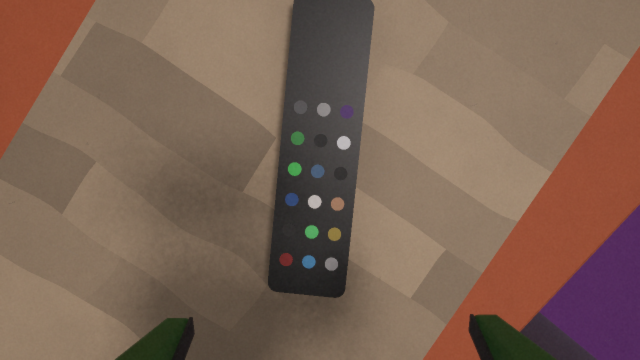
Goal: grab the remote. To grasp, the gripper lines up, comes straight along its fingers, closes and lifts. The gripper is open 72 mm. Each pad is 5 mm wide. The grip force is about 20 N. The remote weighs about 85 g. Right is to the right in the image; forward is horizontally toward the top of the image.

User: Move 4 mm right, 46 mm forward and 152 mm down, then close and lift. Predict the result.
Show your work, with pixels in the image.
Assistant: Open fingertips: (270, 144) and (403, 142)
Their height above the table: 4 mm
Way in: clear.
The fingers overlap it by 13 mm from their tips.
Width at the pads: 42 mm
Once gripped, the pads press on it about 5° from head-on.
Weight: about 85 g
Center of mass: (320, 148)
The pads can hold that.
Answer: It's held firmly, and lifts cleanly.
